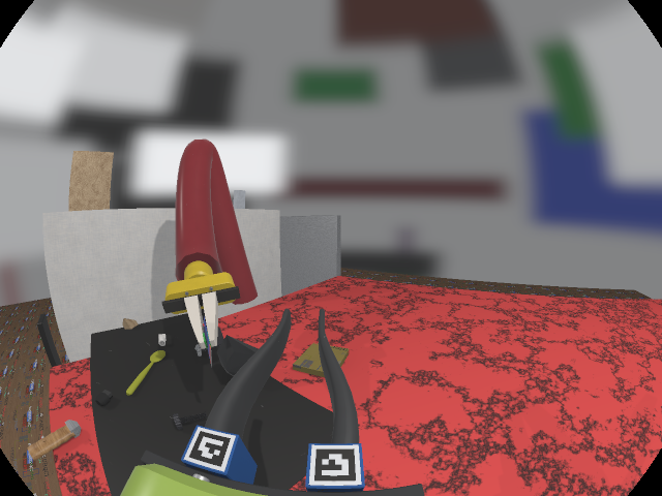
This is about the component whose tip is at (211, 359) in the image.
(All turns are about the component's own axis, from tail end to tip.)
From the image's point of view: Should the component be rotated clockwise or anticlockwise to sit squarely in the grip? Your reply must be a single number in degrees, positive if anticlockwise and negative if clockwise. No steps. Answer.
13.3
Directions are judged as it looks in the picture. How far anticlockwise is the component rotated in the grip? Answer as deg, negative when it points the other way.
-13.3
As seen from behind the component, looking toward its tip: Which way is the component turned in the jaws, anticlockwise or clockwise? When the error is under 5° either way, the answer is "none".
anticlockwise
